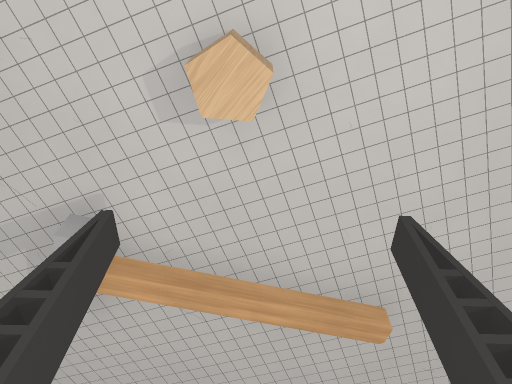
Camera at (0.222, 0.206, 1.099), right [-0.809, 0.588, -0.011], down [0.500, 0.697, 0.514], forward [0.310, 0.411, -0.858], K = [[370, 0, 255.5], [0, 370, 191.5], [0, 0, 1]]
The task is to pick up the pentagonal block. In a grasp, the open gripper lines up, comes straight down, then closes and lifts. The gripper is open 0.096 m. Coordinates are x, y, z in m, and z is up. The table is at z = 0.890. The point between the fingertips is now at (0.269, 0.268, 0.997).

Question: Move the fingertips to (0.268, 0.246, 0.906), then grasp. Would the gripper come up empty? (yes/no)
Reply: no

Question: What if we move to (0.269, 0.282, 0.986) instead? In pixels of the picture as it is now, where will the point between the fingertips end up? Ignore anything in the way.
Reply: (276, 236)

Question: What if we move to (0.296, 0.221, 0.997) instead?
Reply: (97, 173)
